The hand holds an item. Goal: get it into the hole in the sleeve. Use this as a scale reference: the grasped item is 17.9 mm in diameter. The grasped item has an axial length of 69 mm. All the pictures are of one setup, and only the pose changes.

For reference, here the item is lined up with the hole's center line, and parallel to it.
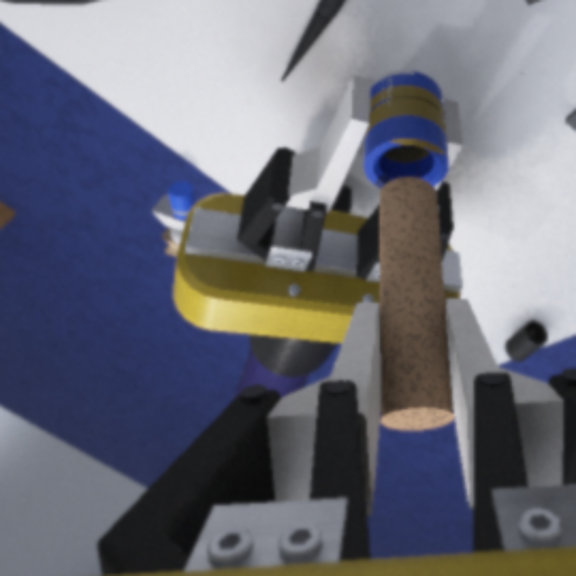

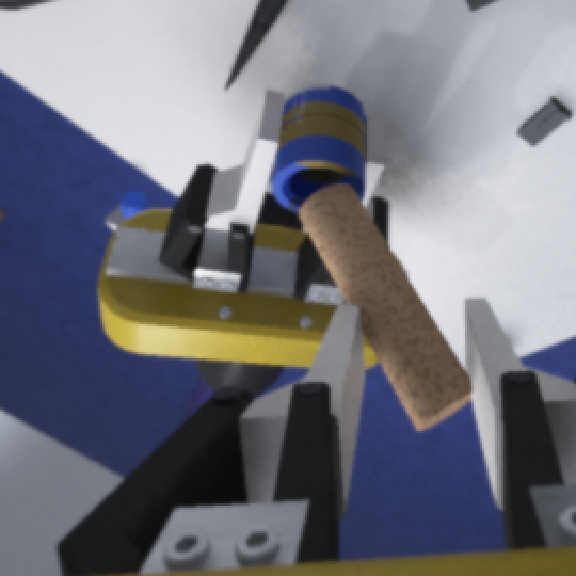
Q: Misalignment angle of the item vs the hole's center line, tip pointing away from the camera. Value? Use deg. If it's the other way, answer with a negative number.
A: -2
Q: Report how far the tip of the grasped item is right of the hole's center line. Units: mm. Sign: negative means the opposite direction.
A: 3
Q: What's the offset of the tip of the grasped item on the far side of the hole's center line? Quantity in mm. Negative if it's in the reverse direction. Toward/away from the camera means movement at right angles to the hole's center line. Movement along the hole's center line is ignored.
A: 0

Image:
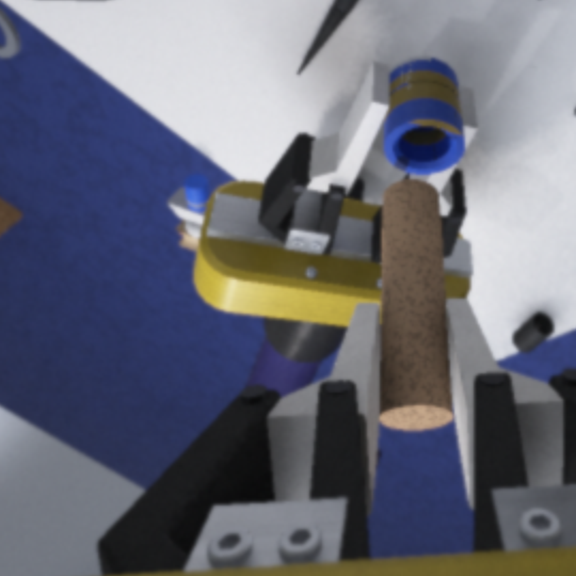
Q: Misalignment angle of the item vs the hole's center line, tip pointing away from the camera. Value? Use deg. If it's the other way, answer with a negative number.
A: 1
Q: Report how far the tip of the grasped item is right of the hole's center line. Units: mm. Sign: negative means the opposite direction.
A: -5
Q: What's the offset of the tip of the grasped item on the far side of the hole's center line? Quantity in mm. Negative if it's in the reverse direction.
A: -2

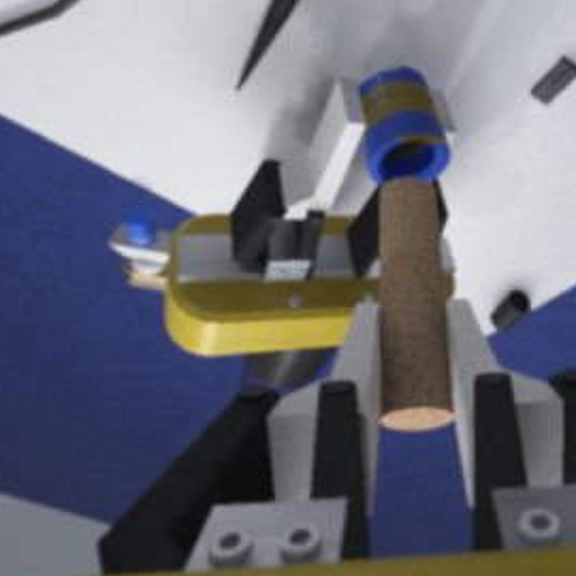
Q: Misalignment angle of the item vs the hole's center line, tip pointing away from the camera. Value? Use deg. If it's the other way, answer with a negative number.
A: 3
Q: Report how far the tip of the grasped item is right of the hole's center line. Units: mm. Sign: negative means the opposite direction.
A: -4
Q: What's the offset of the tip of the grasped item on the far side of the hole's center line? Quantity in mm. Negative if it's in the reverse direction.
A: -1

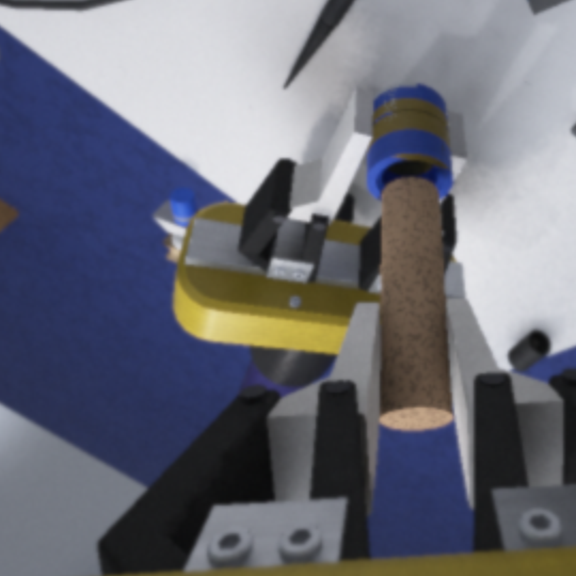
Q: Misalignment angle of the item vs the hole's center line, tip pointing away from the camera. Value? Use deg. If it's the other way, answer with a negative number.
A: 0
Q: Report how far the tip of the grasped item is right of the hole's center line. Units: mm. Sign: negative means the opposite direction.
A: 0
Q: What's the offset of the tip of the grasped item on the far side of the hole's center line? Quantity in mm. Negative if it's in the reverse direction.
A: 0

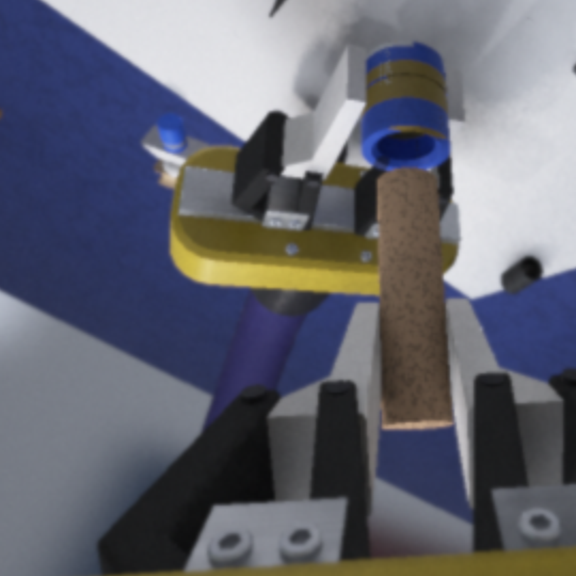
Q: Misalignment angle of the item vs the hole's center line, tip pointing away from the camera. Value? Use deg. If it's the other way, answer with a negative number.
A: 0
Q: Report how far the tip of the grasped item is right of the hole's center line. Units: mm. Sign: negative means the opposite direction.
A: 0
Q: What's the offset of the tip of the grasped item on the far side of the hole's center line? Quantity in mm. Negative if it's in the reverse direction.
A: 0
